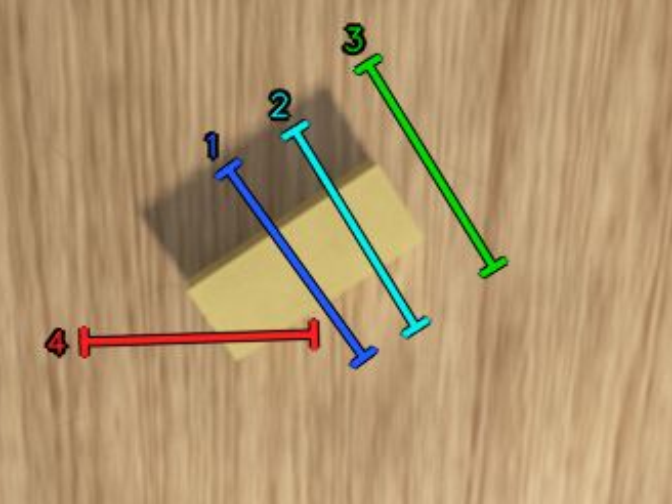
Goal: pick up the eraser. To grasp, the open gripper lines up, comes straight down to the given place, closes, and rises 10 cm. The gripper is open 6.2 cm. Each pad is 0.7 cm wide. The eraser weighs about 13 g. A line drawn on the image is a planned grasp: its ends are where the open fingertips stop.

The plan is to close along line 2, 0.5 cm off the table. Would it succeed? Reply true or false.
true
